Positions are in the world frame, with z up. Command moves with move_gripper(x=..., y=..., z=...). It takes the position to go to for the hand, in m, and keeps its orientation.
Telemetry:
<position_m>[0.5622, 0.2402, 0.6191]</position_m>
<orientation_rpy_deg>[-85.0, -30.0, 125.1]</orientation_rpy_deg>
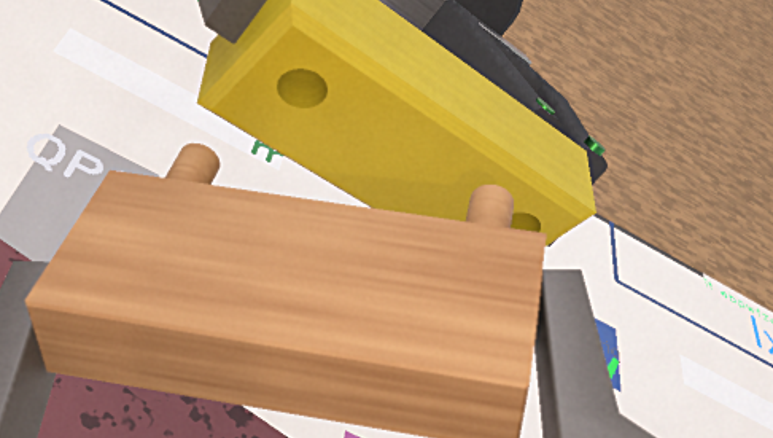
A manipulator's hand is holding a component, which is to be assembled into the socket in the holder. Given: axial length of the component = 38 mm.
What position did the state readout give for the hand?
[0.5622, 0.2402, 0.6191]
